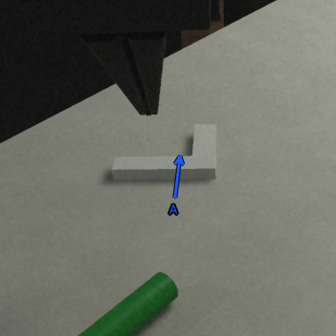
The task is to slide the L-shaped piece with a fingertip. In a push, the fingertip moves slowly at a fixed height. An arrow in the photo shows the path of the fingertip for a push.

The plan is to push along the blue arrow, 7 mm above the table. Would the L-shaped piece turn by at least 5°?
No.
